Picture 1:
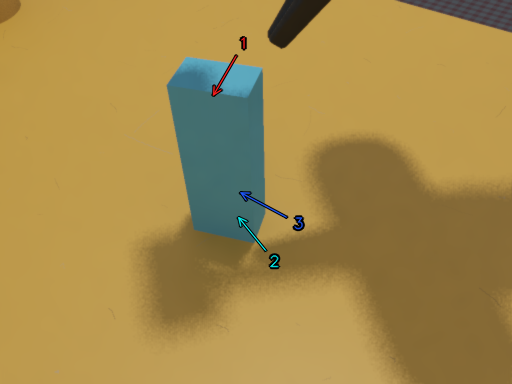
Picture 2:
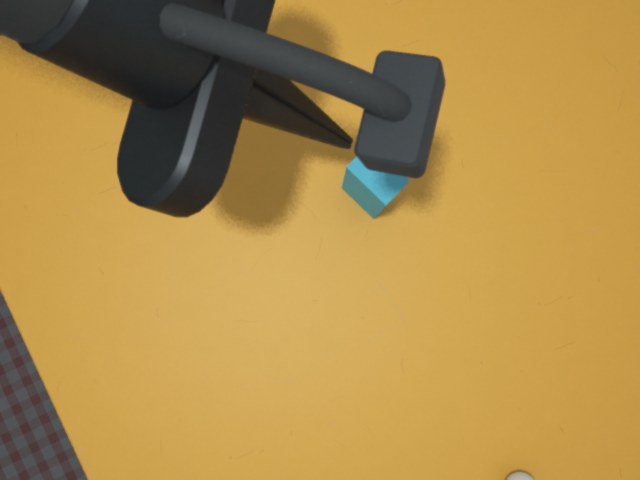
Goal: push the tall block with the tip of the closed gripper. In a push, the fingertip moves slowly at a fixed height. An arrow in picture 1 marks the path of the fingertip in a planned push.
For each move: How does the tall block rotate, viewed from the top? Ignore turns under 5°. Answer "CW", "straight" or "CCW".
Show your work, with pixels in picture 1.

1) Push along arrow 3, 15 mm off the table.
Center of mass: (223, 159)
Path: (286, 217) to (241, 192)
Looking along the push, its line passes 11 mm right of the center of mass.
Pushing on the right turns it counterclockwise.
Answer: CCW
